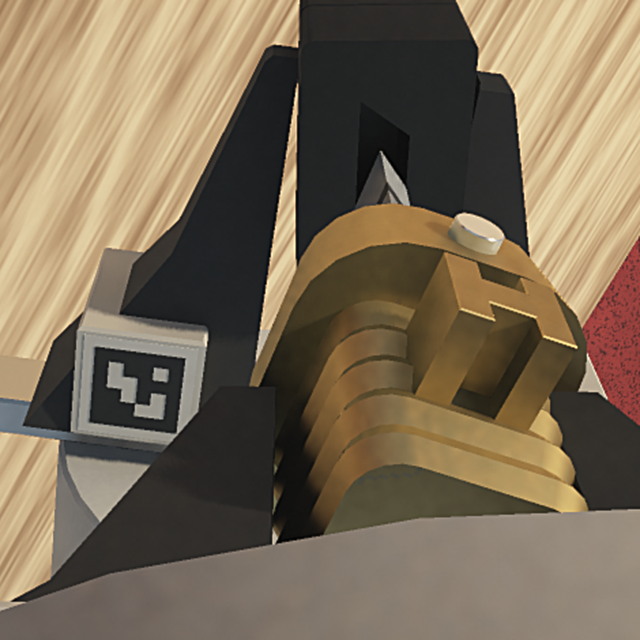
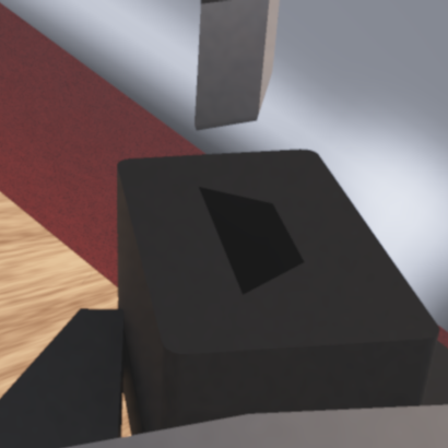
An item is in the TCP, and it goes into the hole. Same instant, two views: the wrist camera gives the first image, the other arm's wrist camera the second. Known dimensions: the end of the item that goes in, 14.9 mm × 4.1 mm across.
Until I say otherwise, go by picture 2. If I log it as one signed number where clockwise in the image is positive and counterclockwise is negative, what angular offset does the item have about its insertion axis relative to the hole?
20°

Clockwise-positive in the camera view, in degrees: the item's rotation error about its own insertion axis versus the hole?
20°

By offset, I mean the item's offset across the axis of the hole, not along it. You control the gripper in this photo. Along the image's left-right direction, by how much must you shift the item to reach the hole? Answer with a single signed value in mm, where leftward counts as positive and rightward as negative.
-2.0 mm

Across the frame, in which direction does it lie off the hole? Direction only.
left
